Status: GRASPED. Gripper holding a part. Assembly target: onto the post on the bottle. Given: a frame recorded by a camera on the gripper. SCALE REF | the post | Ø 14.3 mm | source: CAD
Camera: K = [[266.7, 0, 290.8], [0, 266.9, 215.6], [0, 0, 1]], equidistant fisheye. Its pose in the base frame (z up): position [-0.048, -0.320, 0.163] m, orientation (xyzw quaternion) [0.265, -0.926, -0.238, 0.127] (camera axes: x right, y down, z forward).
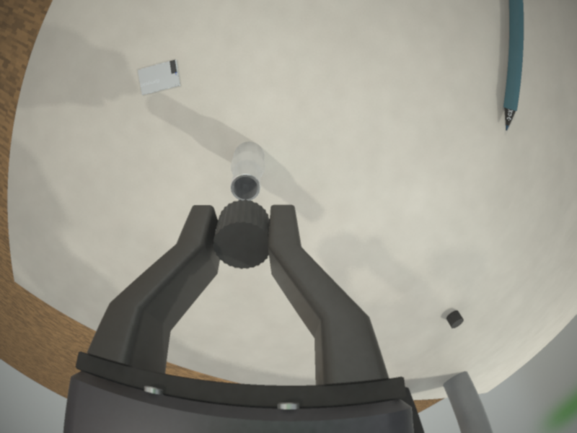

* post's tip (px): (245, 188)
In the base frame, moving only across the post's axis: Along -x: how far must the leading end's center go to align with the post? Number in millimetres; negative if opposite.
-2
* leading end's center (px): (244, 222)
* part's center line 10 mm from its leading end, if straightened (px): (243, 237)
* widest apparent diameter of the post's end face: 30 px
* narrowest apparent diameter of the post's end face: 27 px
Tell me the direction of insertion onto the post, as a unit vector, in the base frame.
[0.00, 0.00, -1.00]
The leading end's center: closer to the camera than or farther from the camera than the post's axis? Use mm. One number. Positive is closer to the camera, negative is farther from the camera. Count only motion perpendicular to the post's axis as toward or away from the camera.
-3
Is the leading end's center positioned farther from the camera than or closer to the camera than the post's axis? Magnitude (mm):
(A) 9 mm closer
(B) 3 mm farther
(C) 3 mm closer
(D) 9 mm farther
B
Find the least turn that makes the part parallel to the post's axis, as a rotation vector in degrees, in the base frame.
[0, 0, 0]
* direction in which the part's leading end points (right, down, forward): [-0.11, -0.51, 0.85]
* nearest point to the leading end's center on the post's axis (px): (242, 215)
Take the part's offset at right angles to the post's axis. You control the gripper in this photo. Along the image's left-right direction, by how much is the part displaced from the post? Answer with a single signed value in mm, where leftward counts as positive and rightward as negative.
-1 mm
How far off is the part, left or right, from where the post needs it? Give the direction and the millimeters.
1 mm right
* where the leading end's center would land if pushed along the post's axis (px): (246, 194)
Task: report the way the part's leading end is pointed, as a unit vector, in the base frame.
[0.00, 0.00, -1.00]
